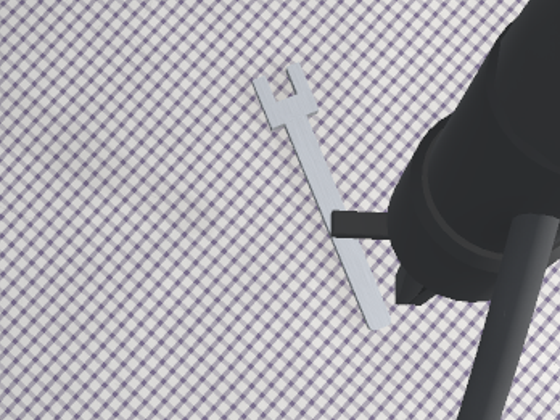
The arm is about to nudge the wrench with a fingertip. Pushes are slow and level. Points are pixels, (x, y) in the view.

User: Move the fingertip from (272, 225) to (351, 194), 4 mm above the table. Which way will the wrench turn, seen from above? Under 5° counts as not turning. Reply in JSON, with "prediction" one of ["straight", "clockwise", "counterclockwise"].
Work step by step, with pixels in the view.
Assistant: In the view, it goes mostly right.
The center of mass is at (322, 186).
The push's line passes below the center of mass.
Pushing right, below the center of mass, turns it counterclockwise.
Answer: {"prediction": "counterclockwise"}
